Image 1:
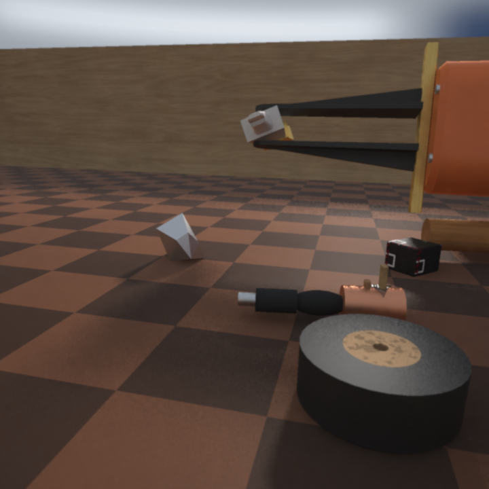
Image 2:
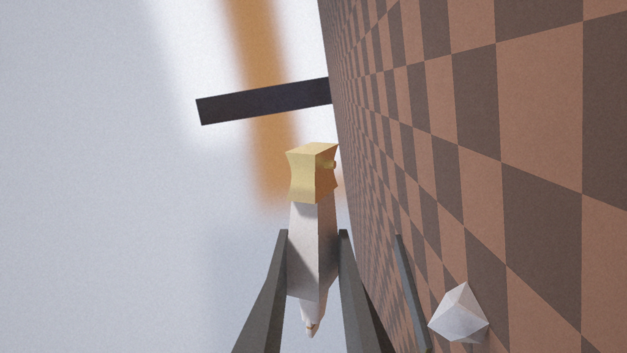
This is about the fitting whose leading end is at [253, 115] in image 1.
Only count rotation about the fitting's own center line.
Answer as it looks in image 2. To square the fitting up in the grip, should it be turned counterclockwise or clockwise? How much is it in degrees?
Counterclockwise, 23 deg

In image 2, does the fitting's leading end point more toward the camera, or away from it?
Away

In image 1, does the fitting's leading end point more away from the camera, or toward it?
Toward
